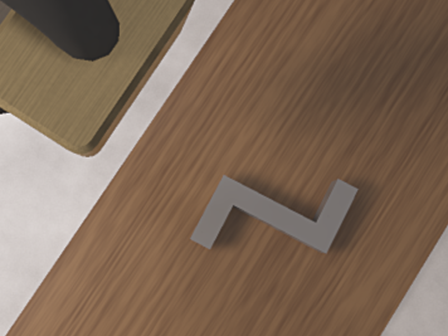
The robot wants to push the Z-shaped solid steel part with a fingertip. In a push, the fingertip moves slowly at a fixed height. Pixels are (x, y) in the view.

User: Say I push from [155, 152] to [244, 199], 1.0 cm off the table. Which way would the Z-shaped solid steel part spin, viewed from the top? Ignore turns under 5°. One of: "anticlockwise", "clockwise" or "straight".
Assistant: straight
